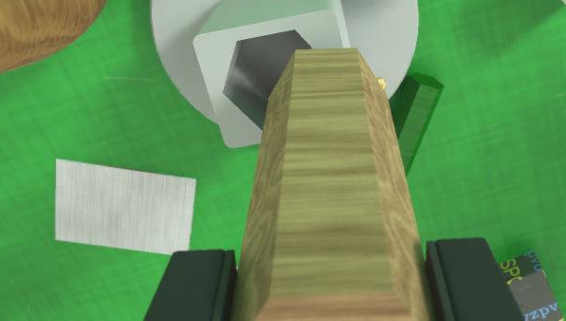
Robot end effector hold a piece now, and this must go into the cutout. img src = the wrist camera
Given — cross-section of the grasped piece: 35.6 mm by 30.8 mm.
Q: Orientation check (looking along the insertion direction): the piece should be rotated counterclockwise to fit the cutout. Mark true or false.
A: True
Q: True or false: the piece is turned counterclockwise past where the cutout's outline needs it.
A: False
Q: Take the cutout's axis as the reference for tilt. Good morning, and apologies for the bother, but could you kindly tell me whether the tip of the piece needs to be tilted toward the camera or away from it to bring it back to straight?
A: Away
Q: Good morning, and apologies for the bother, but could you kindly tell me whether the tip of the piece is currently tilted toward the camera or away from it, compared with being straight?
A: Toward
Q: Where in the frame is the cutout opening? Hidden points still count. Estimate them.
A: (278, 81)
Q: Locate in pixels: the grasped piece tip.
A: (328, 96)
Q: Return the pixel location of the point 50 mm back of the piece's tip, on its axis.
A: (330, 193)
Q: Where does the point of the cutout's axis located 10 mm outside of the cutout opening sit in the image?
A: (275, 94)
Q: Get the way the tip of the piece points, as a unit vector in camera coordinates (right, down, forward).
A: [-0.06, -0.42, 0.90]
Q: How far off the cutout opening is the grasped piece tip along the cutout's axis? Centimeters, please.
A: 0.94 cm
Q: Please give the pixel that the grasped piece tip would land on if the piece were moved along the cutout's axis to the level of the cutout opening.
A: (328, 84)
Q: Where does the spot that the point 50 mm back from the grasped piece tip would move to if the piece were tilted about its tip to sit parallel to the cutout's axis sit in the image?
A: (324, 185)
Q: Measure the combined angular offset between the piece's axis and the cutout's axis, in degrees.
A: 2.8°
